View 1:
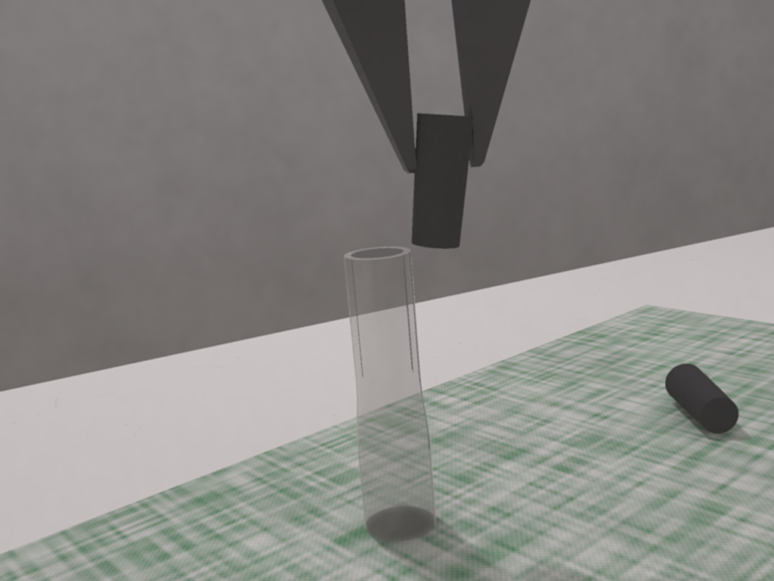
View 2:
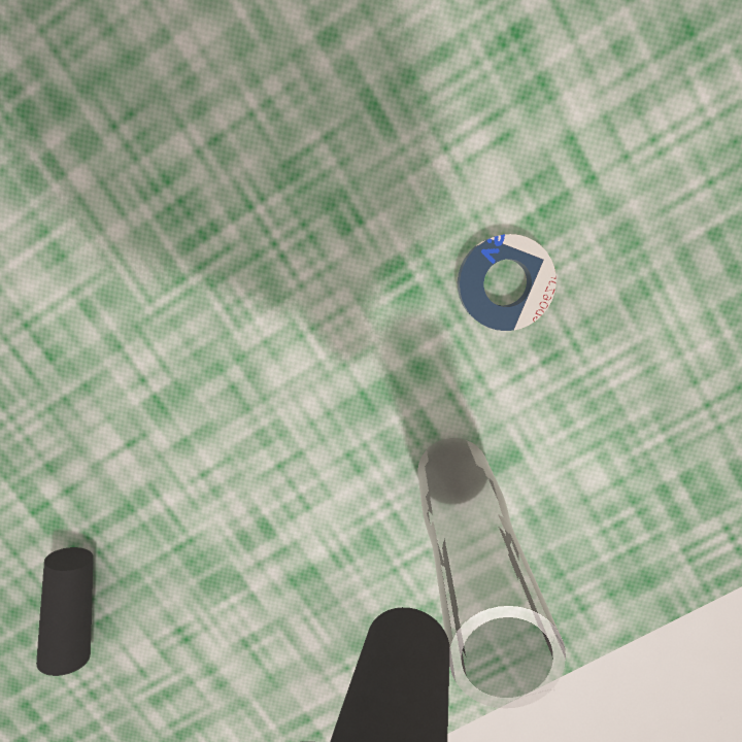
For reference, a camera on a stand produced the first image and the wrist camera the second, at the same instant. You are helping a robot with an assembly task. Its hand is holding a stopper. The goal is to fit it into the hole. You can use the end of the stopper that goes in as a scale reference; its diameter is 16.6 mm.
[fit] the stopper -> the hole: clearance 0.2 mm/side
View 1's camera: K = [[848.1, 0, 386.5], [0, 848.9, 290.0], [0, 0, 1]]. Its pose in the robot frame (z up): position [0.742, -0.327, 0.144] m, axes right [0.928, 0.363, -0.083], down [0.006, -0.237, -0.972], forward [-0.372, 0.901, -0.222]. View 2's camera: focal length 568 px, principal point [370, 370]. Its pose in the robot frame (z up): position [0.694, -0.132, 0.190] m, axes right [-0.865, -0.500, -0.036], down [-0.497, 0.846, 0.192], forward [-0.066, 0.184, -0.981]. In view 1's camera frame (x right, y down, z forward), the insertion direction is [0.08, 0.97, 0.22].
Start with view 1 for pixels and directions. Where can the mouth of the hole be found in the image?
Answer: [377, 253]
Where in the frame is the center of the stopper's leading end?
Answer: [435, 244]
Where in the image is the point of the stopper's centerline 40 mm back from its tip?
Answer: [445, 117]
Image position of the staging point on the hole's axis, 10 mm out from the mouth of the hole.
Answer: [374, 222]
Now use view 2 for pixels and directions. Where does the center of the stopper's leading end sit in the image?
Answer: [407, 645]
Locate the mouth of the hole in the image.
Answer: [507, 658]
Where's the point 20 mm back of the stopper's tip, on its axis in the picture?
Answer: [392, 730]
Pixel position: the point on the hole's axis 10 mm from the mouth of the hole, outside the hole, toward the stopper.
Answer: [518, 698]
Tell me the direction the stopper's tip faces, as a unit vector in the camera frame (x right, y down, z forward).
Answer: [0.18, -0.18, 0.97]
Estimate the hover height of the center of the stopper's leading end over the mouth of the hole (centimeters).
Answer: 0.1 cm
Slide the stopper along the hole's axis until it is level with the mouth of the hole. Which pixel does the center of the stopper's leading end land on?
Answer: [407, 640]
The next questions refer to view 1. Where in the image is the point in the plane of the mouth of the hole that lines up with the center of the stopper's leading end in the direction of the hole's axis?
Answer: [435, 248]
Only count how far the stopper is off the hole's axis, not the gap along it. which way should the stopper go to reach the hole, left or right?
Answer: left
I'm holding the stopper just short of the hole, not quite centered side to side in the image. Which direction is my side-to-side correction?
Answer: Leftward.
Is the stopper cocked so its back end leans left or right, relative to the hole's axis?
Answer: Right
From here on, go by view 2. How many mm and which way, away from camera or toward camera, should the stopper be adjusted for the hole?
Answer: 6 mm away from the camera.
